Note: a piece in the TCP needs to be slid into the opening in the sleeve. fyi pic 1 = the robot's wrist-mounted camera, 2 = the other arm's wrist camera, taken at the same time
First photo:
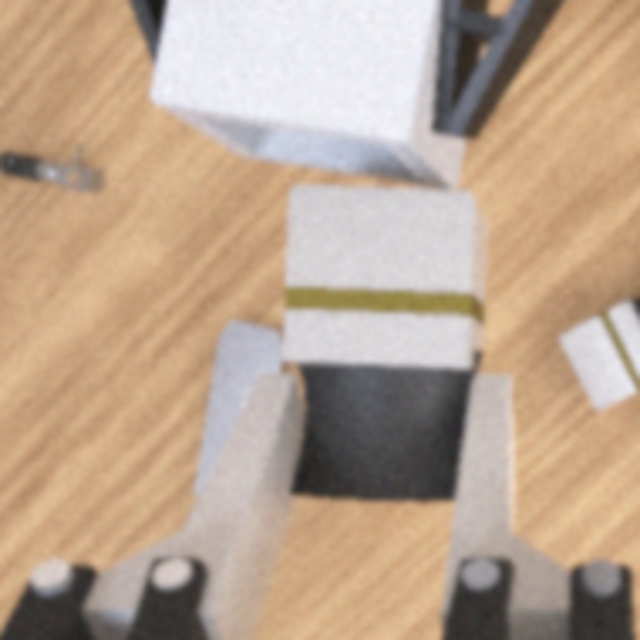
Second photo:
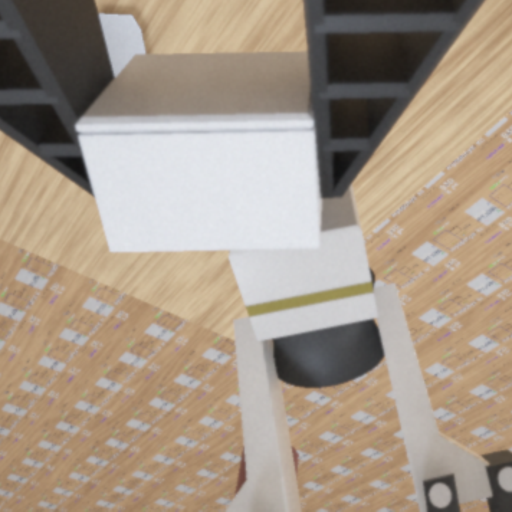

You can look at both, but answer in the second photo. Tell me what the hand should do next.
Swing the piece's back end 8° left, pivoting on its tip. Roll it 6° counterclockwise, as seen from its back end. Shift the piece 13 mm left and 2 mm toward the camera. Then guide it straight in.
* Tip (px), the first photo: (394, 200)
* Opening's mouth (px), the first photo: (315, 150)
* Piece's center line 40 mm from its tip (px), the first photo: (385, 451)
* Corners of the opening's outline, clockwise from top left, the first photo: (195, 115), (385, 145), (422, 181), (255, 154)
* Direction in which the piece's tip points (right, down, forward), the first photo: [0.04, -1.00, 0.00]
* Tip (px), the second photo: (292, 209)
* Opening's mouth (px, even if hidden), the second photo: (228, 203)
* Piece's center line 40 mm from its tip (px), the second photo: (325, 335)
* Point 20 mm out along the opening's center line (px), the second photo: (239, 277)
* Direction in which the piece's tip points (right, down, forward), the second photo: [-0.15, -0.83, -0.53]
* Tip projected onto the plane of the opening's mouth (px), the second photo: (291, 191)
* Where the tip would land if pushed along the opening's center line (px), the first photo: (400, 170)
